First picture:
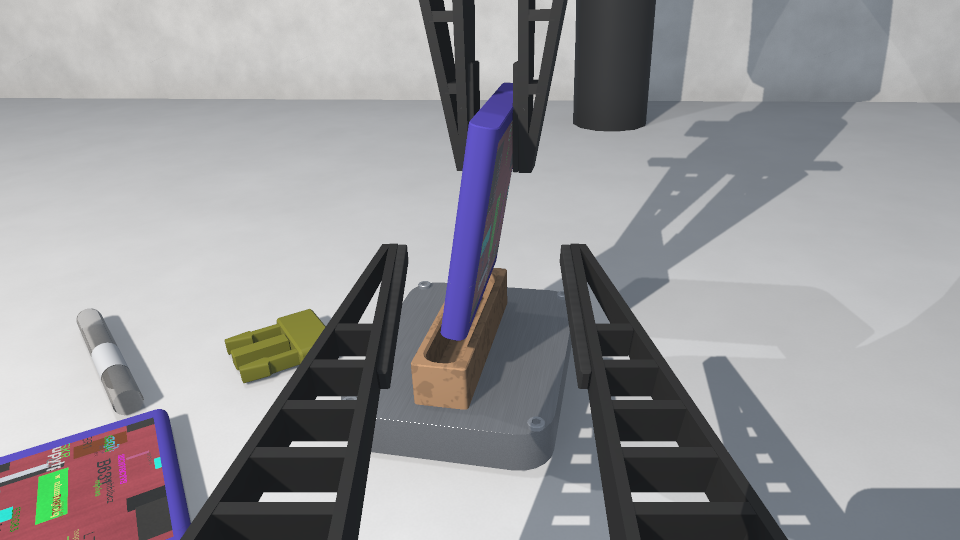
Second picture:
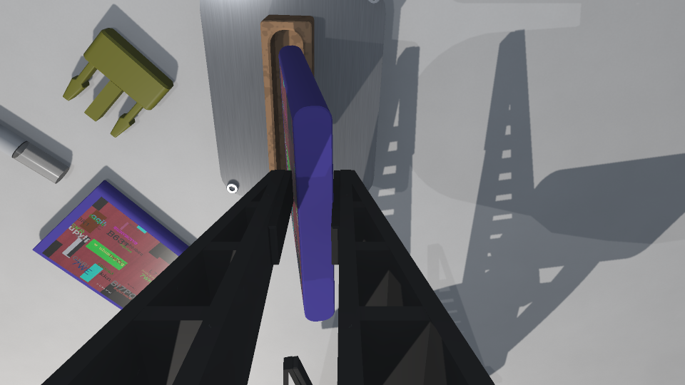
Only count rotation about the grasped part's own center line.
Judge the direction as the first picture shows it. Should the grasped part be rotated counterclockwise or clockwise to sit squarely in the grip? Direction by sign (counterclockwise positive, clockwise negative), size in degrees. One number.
0

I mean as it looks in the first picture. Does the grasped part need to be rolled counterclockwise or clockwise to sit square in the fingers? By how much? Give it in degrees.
0 deg
